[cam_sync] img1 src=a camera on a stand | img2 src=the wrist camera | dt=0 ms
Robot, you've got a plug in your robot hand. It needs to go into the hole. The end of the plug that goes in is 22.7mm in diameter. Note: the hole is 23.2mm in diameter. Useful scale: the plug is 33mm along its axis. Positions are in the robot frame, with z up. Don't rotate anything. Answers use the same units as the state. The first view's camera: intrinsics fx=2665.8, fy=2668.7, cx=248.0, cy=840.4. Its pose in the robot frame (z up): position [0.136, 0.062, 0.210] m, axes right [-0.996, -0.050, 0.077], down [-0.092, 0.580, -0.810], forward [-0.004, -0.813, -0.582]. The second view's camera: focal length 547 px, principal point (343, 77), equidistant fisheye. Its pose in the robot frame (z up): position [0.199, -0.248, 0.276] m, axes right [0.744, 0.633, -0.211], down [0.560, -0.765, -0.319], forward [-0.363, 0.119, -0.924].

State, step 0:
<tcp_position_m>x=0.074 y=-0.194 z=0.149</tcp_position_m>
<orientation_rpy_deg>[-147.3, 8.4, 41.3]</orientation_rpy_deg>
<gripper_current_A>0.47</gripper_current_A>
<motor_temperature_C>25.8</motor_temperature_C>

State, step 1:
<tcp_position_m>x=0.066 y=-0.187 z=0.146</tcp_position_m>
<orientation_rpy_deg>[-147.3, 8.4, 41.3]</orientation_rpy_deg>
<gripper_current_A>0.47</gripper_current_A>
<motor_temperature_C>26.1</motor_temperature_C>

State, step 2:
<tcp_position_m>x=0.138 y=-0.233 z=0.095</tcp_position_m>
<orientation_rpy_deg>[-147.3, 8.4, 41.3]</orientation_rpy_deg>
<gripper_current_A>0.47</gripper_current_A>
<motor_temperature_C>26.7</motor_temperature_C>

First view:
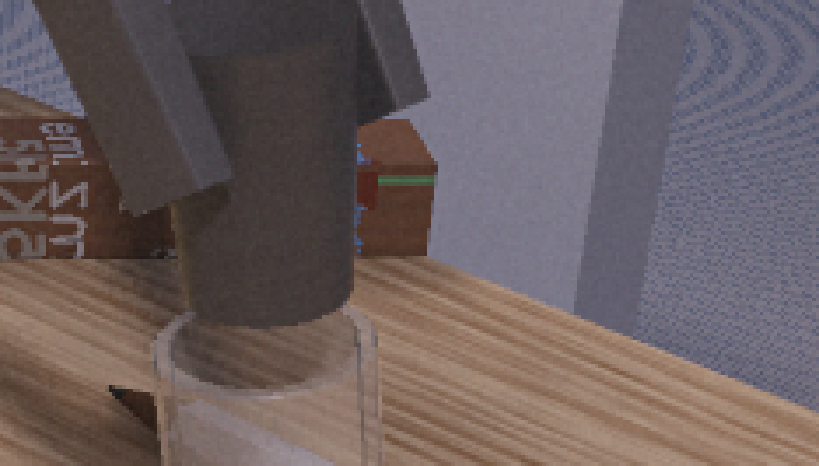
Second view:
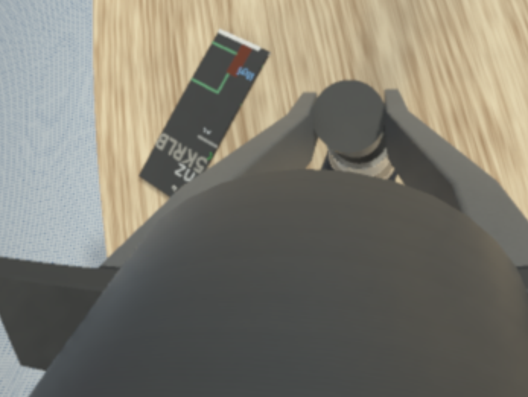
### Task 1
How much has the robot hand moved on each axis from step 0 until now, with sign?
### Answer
x=0.064 y=-0.039 z=-0.054

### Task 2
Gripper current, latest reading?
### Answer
0.47 A

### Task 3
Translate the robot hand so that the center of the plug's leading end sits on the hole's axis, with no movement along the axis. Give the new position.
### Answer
x=0.139 y=-0.232 z=0.095
